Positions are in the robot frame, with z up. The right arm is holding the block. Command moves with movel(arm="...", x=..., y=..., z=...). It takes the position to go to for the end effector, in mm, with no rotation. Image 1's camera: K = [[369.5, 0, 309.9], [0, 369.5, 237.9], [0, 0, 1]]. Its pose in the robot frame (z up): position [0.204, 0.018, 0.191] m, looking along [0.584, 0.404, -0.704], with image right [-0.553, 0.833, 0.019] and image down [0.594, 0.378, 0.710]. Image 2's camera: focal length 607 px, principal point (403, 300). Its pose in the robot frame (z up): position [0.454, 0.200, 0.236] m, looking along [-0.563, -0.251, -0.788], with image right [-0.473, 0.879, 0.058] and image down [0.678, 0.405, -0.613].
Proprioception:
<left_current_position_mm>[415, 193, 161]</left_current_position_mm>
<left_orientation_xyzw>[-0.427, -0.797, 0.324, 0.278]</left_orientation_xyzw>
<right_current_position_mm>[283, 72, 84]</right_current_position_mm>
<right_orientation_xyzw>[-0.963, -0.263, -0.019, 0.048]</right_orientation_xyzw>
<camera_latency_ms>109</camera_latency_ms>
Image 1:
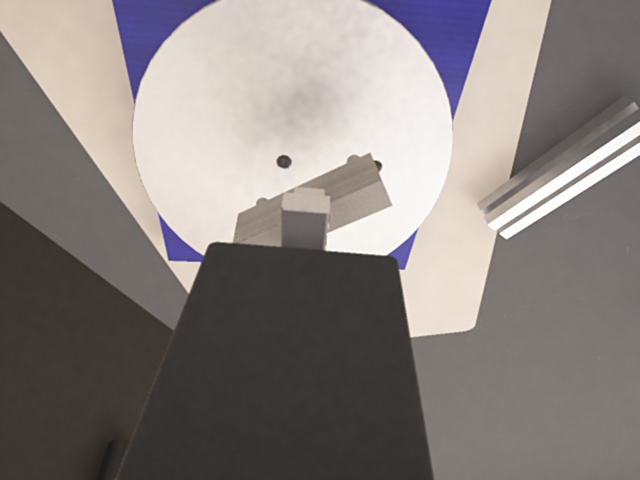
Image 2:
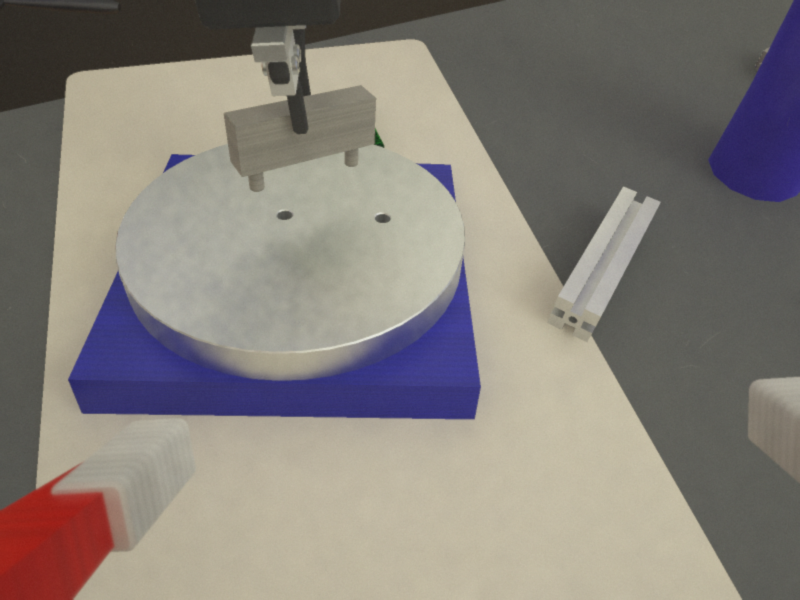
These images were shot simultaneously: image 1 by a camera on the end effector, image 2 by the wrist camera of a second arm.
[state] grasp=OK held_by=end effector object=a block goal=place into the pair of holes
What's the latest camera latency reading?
109 ms
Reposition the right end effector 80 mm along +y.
movel(arm="right", x=283, y=152, z=84)
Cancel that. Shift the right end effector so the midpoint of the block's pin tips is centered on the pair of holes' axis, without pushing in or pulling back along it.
movel(arm="right", x=278, y=83, z=84)
